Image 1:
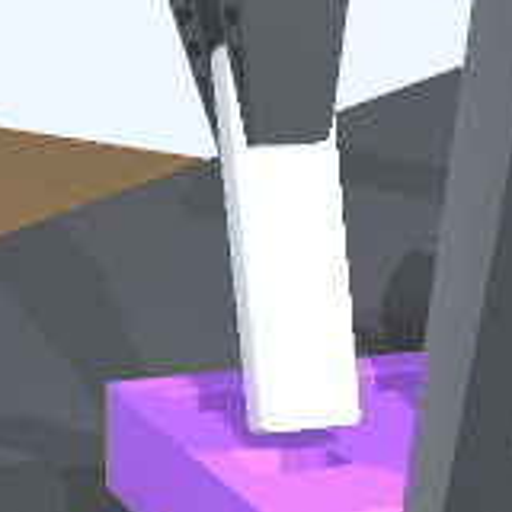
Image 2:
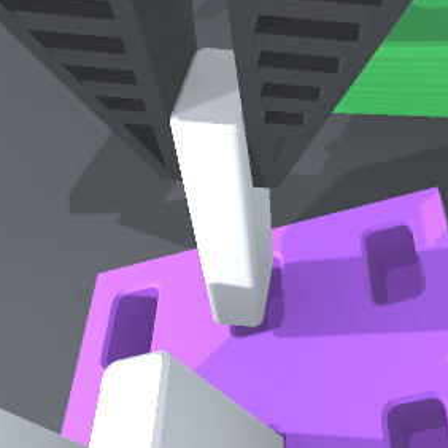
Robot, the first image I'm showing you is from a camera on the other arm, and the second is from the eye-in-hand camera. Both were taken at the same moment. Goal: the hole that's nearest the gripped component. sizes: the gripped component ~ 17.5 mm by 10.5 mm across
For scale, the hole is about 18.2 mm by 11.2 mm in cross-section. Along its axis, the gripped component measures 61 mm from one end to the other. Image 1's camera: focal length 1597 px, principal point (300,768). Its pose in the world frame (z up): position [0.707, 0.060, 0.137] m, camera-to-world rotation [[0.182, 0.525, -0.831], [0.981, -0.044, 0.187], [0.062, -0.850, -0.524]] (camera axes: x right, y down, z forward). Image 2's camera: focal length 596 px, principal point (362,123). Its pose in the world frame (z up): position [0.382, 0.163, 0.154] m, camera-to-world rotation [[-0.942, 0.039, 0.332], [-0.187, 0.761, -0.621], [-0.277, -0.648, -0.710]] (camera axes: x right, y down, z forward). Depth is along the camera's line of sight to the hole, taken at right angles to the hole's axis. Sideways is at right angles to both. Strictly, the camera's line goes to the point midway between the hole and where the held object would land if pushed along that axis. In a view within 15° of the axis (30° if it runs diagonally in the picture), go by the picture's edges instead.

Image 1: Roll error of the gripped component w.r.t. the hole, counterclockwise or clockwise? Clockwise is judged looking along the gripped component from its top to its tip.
Clockwise
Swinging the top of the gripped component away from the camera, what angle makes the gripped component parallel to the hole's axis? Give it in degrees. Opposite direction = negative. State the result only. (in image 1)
-18
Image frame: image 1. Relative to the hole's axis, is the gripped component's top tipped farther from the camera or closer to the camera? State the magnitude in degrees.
Farther, 18 degrees
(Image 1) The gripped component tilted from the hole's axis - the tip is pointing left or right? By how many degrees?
Right, 9 degrees
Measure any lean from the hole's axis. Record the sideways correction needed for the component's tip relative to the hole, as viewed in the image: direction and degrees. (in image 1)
Left, 9°
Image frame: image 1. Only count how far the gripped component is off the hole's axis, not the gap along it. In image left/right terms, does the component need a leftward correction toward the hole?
Yes
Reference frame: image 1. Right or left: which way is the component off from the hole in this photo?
It's off to the right.
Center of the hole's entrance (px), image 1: (293,456)
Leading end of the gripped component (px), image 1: (304,428)
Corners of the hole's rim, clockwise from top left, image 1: (231,451), (324,439), (356,461), (261,474)
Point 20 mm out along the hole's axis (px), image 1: (301,341)
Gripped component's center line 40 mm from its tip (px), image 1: (281,180)
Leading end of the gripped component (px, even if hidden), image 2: (244,289)
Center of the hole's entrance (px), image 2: (257,293)
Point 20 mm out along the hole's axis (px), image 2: (218,249)
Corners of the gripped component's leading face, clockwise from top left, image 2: (231,255), (270,259), (258,325), (216,321)
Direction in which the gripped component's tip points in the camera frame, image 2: [-0.08, 0.69, 0.72]
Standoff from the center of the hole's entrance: 5.1 mm
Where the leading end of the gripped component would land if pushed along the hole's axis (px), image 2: (254,299)
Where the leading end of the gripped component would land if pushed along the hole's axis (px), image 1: (302,457)
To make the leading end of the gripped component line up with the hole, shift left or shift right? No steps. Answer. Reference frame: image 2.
Right
